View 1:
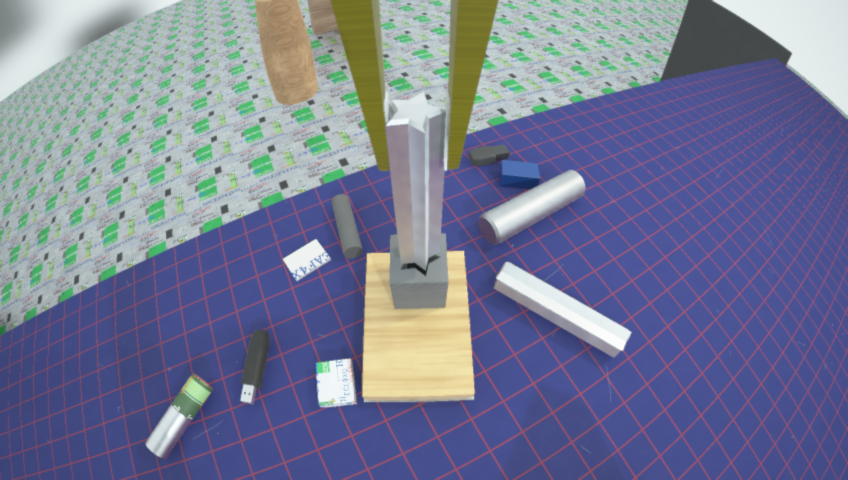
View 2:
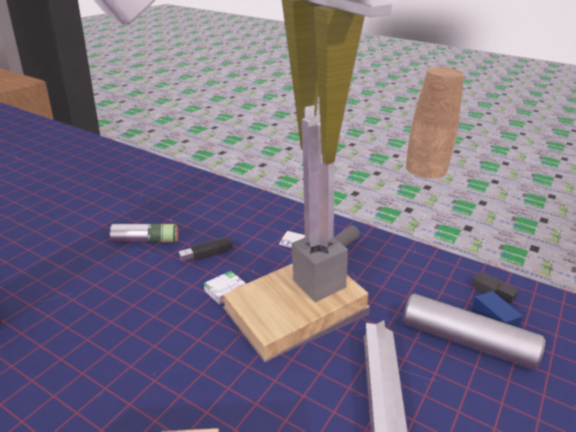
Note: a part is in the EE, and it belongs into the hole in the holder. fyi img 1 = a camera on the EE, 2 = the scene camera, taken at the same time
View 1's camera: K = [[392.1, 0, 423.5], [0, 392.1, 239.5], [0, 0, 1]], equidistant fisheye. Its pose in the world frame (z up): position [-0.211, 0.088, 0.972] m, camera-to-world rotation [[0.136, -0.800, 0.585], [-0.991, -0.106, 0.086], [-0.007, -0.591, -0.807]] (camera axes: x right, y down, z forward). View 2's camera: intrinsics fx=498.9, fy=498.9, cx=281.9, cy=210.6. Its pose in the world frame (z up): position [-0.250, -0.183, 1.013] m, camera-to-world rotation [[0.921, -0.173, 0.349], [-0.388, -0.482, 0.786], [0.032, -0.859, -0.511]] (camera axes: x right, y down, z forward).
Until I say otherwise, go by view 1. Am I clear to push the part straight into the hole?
Yes. It's lined up and straight, so push it straight in.
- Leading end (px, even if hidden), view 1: [418, 253]
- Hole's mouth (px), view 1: [418, 257]
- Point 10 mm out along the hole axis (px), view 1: [418, 249]
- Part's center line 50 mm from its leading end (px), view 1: [416, 200]
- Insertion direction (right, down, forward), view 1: [0.00, 0.51, 0.86]
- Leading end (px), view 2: [319, 240]
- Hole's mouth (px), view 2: [319, 245]
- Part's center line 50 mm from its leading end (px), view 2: [318, 187]
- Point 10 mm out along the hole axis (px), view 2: [319, 236]
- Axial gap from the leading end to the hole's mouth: 5.2 mm
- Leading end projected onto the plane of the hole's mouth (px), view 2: [319, 246]
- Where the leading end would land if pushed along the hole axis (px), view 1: [418, 257]
